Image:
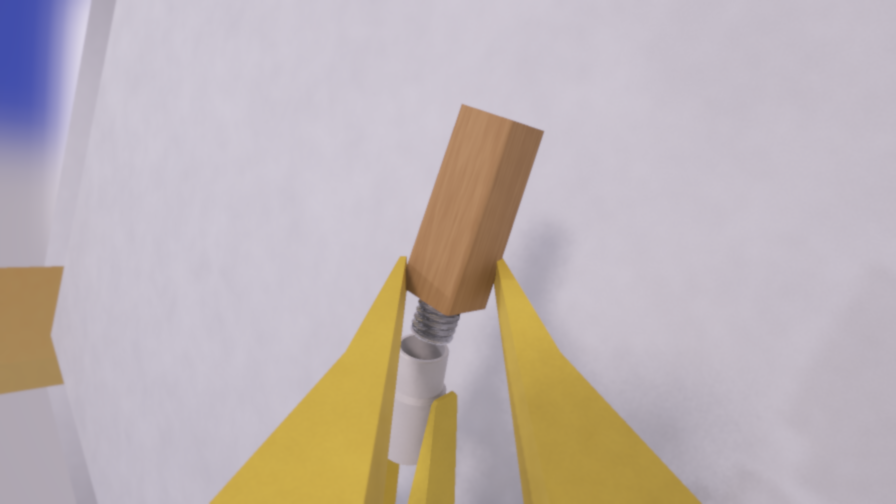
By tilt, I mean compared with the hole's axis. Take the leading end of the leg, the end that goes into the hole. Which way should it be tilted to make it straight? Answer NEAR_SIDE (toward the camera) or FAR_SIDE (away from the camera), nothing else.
FAR_SIDE
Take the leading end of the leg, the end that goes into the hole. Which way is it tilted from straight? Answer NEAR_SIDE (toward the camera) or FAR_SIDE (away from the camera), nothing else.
NEAR_SIDE
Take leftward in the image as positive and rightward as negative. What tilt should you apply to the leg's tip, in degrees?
-9°
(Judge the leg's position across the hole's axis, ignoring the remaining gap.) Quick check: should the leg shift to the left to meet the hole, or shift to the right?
It should shift to the left.
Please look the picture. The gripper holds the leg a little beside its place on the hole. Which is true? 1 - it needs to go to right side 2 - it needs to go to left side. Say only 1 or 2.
2
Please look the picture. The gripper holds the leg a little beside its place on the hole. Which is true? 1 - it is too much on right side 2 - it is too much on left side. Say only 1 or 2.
1
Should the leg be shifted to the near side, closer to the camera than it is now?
No
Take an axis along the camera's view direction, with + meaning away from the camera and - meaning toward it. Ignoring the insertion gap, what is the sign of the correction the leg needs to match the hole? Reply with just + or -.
+
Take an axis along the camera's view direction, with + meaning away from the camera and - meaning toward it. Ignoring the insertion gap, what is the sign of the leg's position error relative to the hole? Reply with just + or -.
-
